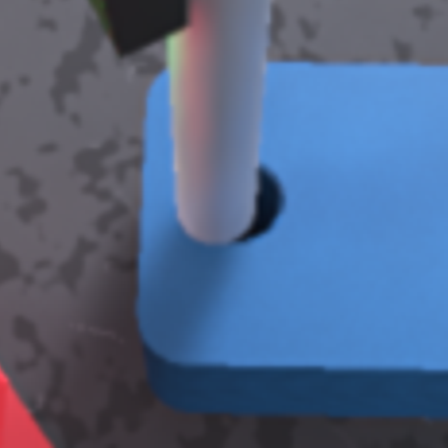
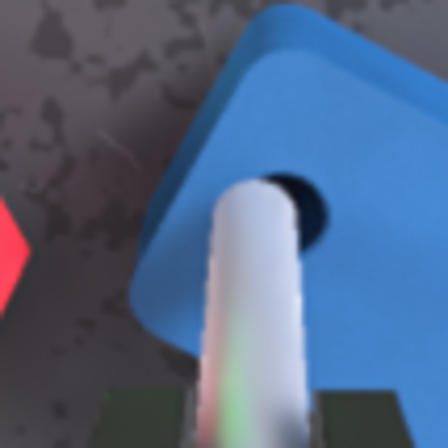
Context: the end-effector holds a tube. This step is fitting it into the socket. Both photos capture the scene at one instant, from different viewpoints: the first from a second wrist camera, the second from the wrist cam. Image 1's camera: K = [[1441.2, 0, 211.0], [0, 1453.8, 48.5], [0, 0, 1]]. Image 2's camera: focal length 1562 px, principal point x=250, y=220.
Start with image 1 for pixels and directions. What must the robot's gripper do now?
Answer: Shift the tube 3.6 mm right and 1.8 mm away from the camera. Then guide it straight in.
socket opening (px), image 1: x=239, y=199
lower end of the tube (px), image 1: x=215, y=206
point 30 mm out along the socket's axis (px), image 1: x=243, y=121
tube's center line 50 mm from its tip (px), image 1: x=217, y=63
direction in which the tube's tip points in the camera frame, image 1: [0.00, 0.44, 0.90]
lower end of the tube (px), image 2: x=254, y=219
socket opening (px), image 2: x=282, y=217
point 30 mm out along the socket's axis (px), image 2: x=285, y=295
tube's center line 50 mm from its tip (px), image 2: x=253, y=364
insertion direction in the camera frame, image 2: [0.01, -0.33, 0.94]
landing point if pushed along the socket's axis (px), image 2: x=254, y=216
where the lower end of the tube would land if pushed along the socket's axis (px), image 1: x=215, y=210
